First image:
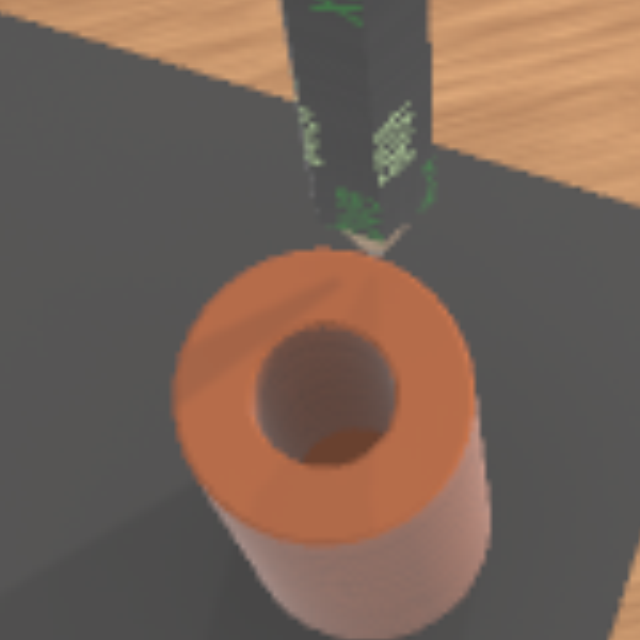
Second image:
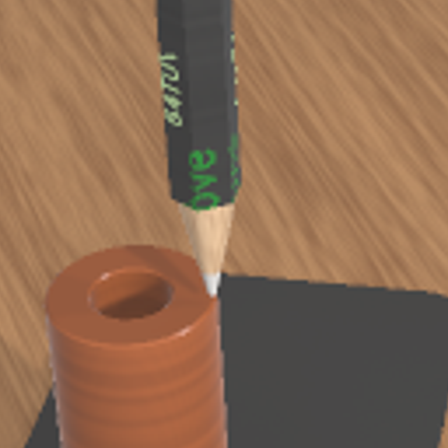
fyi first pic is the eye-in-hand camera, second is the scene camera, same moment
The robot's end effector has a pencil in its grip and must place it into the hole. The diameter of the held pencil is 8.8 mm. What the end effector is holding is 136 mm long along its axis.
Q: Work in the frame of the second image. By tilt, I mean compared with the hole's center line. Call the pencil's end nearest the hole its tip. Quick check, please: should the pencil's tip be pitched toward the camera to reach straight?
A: Yes
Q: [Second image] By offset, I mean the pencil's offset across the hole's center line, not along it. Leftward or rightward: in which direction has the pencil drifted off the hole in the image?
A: Rightward
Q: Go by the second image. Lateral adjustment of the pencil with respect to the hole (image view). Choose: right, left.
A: Left
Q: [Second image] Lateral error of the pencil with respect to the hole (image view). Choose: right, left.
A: Right
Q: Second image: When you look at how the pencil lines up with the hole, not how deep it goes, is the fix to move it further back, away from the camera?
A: Yes
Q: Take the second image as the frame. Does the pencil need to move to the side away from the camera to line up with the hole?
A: Yes
